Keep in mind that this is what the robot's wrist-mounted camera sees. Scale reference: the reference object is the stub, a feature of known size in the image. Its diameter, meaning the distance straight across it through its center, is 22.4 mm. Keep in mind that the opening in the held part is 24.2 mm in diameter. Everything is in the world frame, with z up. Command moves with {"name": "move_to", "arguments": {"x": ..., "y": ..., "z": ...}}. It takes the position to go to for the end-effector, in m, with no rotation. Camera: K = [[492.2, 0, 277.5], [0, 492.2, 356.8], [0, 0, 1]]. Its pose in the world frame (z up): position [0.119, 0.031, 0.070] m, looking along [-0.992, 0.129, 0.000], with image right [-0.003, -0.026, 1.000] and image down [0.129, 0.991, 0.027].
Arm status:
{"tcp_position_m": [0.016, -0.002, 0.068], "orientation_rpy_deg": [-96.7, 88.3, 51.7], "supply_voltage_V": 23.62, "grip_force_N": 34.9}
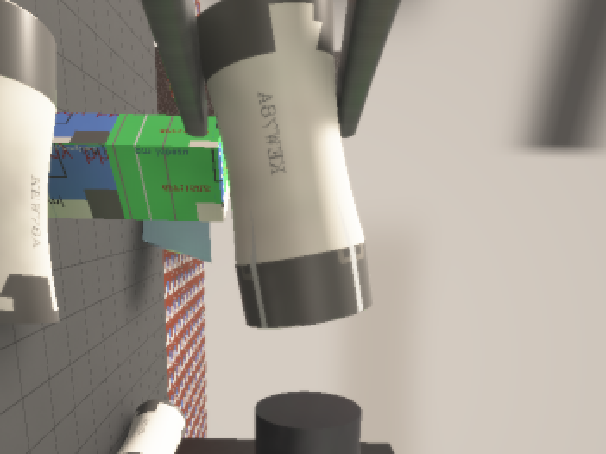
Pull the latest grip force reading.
34.9 N

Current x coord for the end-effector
0.016 m
